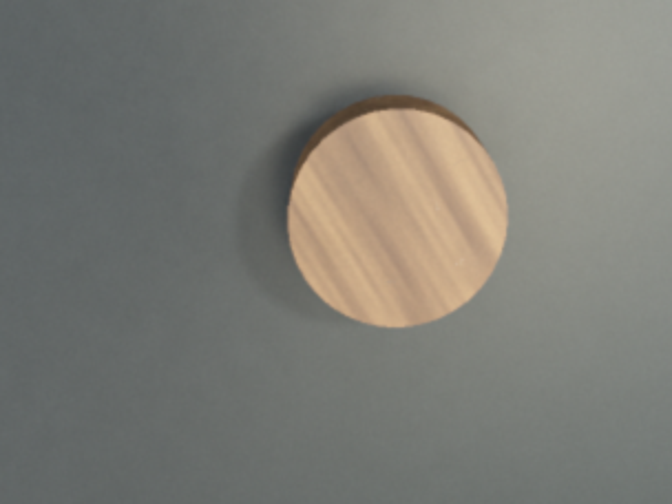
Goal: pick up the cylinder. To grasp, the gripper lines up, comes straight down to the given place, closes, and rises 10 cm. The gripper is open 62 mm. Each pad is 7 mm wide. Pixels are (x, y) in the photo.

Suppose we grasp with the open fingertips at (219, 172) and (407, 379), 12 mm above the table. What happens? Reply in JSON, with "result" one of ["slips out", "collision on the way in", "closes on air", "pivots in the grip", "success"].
{"result": "slips out"}
